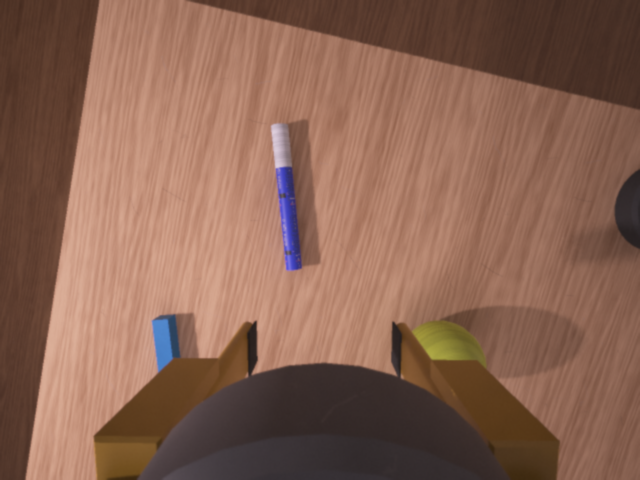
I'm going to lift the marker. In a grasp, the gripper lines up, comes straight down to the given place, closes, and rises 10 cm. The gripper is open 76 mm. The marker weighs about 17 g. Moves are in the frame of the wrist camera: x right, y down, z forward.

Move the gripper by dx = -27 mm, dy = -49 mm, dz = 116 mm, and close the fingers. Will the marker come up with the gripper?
No.

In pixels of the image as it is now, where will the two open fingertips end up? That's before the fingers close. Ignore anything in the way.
(253, 249) and (333, 249)
